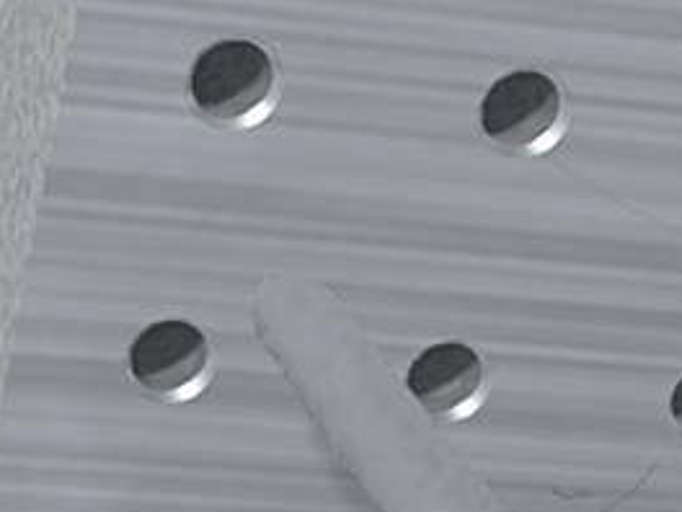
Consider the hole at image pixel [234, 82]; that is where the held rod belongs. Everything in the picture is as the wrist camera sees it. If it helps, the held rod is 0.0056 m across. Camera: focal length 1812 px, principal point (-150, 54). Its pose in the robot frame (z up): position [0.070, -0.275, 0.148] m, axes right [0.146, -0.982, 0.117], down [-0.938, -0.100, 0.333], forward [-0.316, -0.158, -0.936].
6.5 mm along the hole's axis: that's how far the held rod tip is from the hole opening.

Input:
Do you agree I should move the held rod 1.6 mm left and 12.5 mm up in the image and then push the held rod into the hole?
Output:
Yes. It's already straight, so go ahead.

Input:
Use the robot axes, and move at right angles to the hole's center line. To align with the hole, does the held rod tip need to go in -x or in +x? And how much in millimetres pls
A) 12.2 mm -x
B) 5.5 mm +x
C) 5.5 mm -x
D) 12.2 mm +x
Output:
D

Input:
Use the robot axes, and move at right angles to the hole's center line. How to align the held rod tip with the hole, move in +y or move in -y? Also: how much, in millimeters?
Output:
+y, 3.5 mm

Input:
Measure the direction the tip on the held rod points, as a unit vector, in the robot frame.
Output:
[0.00, 0.00, -1.00]

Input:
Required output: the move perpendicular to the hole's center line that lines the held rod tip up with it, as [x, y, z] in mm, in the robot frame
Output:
[12.2, 3.5, 0.0]
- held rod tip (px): (275, 287)
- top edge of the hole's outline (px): (237, 42)
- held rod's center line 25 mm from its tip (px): (428, 494)
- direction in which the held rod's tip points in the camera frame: [-0.12, -0.33, 0.94]
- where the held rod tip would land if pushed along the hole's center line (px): (244, 246)
